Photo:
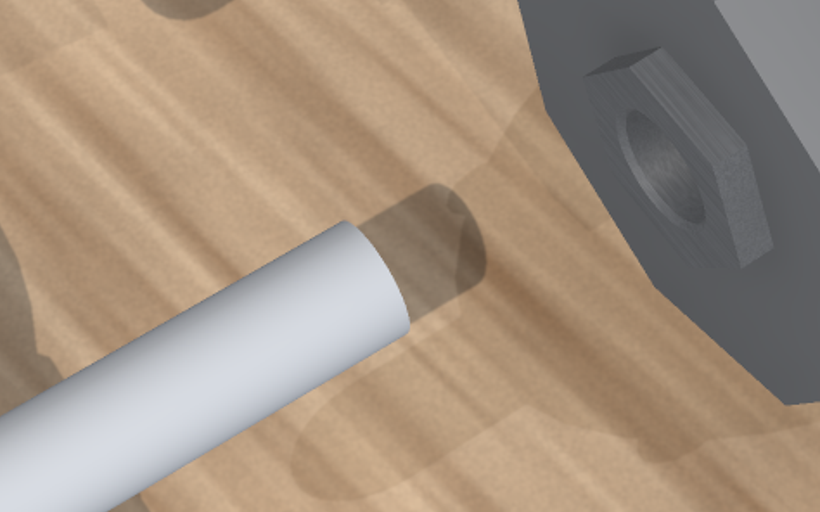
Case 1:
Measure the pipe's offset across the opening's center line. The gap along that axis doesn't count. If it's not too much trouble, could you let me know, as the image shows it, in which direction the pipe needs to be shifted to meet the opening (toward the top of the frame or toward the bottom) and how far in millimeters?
Toward the bottom of the frame, 6 mm
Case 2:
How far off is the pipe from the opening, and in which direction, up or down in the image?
6 mm up
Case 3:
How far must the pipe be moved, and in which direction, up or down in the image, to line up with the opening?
6 mm down
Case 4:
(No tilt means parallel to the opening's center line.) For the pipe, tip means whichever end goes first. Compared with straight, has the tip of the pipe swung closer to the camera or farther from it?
farther
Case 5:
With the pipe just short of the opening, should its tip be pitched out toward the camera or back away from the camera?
Out toward the camera
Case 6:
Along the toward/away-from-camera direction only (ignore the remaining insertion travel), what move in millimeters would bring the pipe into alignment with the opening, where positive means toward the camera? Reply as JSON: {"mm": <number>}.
{"mm": 4}
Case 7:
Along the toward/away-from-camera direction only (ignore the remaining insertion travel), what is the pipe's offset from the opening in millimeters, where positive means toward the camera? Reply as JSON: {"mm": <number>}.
{"mm": -4}
